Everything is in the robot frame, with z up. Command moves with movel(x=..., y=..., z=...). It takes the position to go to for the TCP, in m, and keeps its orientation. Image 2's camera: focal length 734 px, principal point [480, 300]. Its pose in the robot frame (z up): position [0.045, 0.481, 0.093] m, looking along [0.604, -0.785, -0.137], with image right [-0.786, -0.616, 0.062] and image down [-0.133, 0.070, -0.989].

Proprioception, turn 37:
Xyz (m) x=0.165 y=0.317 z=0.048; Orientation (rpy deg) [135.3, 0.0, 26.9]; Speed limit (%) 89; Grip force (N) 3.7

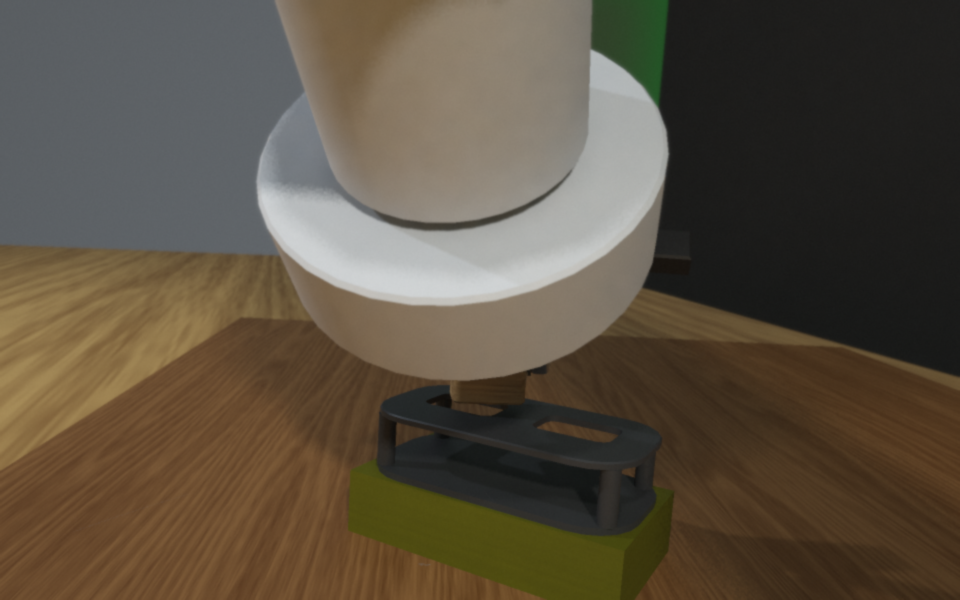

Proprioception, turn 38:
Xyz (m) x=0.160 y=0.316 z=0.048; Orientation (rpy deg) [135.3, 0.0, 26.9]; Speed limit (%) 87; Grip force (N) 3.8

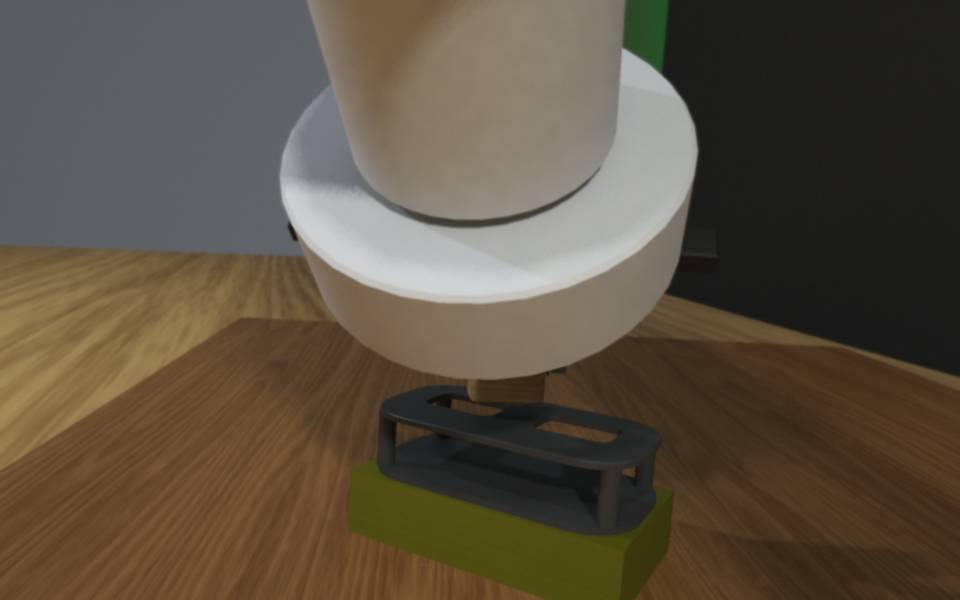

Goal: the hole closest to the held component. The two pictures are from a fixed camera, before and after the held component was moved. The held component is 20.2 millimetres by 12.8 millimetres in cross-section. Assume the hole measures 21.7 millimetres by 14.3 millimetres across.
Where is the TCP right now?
x=0.160 y=0.316 z=0.048
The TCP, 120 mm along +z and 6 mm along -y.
movel(x=0.160, y=0.310, z=0.168)
